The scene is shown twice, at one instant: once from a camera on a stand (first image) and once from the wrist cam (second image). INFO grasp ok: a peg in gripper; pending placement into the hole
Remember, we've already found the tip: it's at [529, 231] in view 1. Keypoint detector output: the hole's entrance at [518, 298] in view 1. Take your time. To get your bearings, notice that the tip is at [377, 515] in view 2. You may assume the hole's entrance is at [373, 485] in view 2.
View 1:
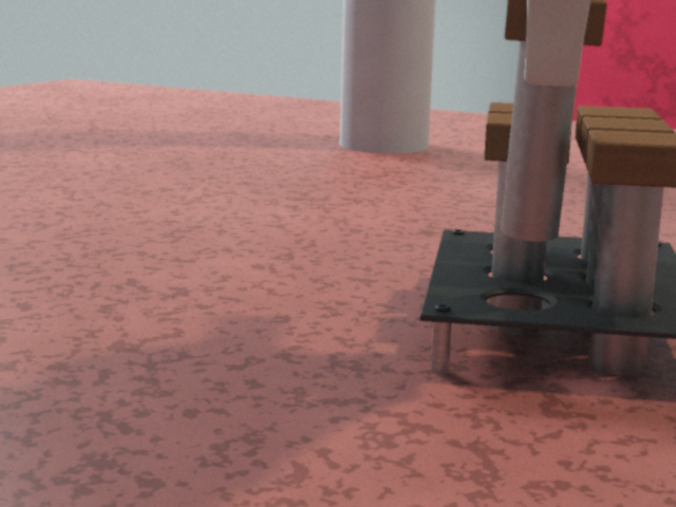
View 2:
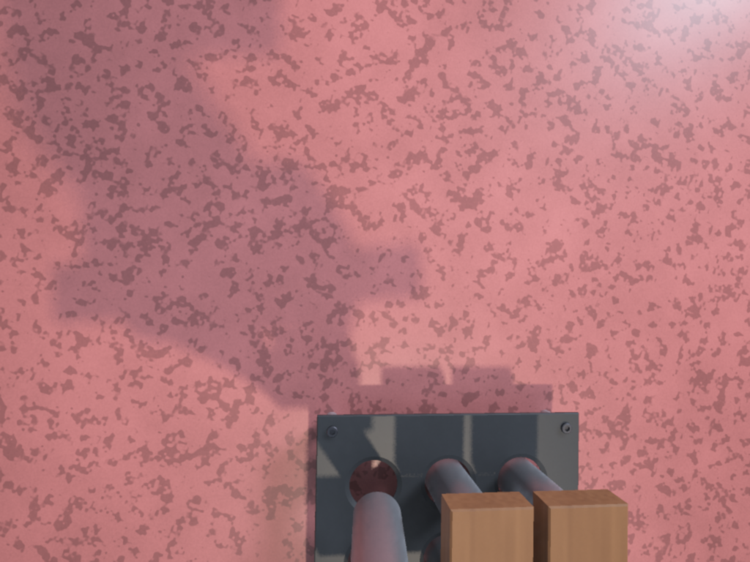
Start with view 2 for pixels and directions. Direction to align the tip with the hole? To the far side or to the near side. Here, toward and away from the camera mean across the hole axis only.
near side
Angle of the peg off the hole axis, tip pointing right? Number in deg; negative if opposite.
5
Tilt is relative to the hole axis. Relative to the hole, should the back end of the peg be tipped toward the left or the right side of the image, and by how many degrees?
Toward the right side, 5 degrees
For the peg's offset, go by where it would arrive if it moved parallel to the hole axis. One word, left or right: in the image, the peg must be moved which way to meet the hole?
right
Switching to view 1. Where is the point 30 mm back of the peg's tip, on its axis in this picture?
[541, 121]
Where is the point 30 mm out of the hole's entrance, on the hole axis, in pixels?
[525, 190]
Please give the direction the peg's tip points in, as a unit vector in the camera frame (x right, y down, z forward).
[-0.04, 0.94, 0.33]
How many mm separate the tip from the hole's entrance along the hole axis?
19.0 mm
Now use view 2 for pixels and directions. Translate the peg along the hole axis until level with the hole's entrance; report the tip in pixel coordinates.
[371, 490]
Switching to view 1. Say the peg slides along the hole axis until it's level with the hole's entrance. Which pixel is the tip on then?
[524, 300]
